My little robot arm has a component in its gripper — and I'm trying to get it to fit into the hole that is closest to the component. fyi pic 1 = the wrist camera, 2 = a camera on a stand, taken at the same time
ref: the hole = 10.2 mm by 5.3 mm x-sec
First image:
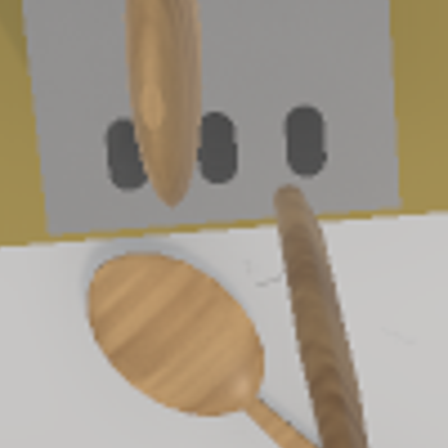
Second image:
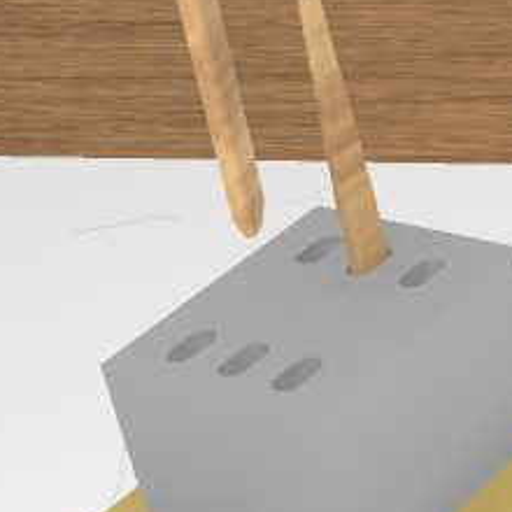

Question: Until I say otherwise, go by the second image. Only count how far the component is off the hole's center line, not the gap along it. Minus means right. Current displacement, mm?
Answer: 0.9 mm
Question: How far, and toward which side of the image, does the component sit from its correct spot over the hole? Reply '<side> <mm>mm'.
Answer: left 0.9mm
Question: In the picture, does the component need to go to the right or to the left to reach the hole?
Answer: It needs to go to the right.
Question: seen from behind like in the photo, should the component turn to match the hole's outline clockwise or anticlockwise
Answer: clockwise
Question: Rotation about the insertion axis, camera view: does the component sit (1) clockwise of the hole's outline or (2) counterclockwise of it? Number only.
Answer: 2
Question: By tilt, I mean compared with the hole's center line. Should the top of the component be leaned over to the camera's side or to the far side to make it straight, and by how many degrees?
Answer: To the far side, 3 degrees.
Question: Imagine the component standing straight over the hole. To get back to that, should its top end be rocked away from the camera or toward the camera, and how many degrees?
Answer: Away from the camera, 3 degrees.
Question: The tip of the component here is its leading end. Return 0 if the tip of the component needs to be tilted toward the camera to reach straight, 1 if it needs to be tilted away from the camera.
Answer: 0
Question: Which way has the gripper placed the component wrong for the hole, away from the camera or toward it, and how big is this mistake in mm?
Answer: Away from the camera, 1.6 mm.
